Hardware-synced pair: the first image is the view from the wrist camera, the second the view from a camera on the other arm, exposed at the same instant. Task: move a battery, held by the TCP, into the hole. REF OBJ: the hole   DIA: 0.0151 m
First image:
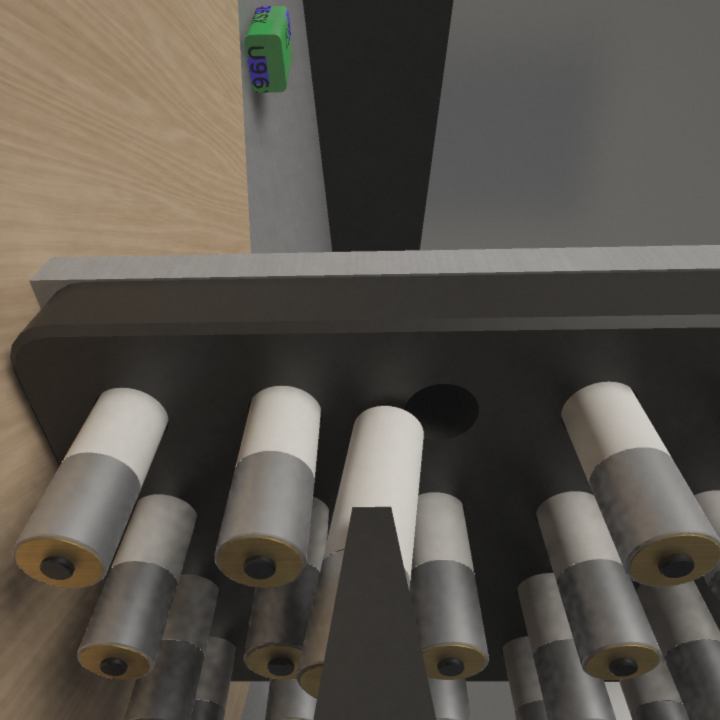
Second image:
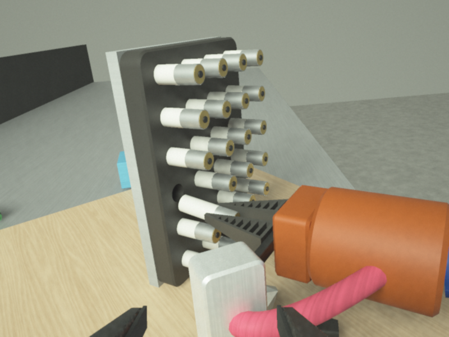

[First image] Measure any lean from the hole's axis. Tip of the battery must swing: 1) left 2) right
1
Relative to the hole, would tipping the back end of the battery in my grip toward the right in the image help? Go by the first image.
Yes
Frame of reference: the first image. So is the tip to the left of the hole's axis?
yes
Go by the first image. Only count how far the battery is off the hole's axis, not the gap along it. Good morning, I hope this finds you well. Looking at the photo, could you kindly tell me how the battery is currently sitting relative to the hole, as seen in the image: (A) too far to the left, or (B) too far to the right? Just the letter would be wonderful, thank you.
A
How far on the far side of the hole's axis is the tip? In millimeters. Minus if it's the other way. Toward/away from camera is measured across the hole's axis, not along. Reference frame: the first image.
3
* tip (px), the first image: (388, 430)
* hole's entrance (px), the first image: (441, 412)
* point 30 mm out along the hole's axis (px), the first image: (461, 539)
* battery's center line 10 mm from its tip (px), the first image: (382, 467)
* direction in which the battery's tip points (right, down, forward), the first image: [0.16, -0.61, 0.78]
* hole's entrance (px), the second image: (177, 192)
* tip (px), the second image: (183, 202)
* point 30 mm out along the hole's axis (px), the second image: (208, 198)
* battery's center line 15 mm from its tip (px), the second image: (198, 208)
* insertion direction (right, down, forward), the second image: [-0.86, -0.11, 0.50]
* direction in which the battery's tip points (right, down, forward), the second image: [-0.87, -0.24, 0.43]
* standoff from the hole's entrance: 1 mm
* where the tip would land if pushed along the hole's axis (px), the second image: (182, 202)
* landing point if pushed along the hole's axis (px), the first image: (388, 427)
